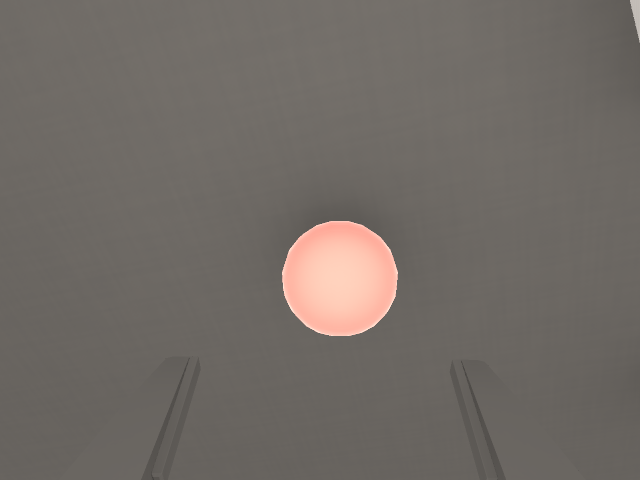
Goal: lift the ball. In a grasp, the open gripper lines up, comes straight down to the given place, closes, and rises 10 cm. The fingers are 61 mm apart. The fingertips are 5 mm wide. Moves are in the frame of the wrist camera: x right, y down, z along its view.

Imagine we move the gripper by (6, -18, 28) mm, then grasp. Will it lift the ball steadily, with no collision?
Yes

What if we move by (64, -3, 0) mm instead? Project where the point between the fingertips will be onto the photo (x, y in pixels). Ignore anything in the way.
(586, 351)

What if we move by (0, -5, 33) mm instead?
(323, 319)

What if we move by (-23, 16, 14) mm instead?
(240, 410)

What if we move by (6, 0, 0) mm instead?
(347, 363)
